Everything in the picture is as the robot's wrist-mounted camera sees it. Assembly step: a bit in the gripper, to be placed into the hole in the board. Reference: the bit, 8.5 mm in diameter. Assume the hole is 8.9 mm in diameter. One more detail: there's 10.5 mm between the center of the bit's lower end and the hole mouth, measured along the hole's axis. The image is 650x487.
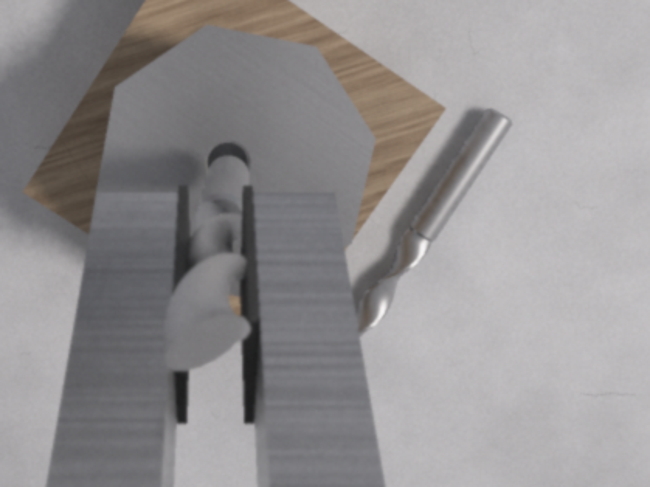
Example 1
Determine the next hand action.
Tilt the bit's tail end 2 deg right, pivoting on its leading end. Move the bit 1.0 mm toward the top of the picture. Then push it straight in.

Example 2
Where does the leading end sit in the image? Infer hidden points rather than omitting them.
(228, 175)

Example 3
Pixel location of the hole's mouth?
(227, 163)

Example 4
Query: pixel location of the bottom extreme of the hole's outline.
(227, 182)

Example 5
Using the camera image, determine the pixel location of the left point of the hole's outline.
(207, 163)

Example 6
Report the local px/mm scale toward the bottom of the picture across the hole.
4.5

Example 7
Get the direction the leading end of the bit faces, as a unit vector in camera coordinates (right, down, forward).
[0.04, -0.15, 0.99]

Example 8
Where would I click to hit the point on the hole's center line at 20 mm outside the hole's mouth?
(229, 178)

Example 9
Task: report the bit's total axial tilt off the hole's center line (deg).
2
